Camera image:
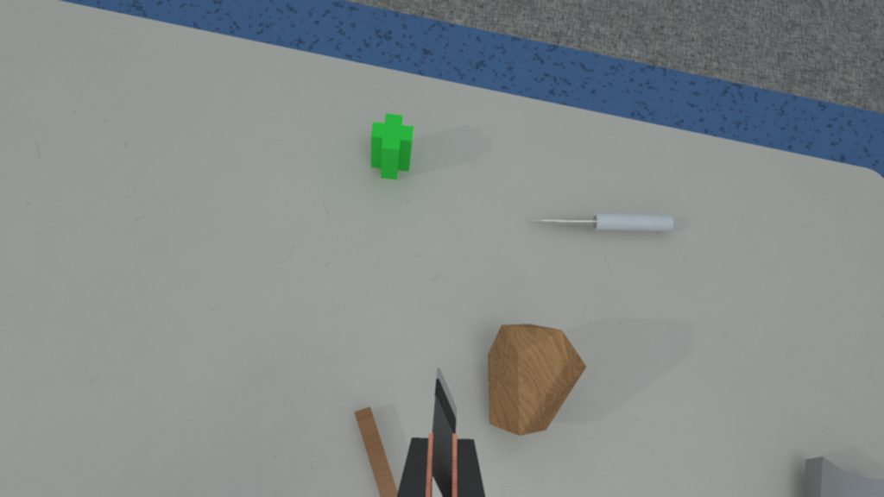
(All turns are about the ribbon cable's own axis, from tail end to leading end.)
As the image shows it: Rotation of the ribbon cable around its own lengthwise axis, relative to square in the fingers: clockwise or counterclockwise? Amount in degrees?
counterclockwise, 19 deg

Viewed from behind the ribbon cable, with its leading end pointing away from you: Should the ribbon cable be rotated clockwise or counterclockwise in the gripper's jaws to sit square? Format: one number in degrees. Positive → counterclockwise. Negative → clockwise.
-19
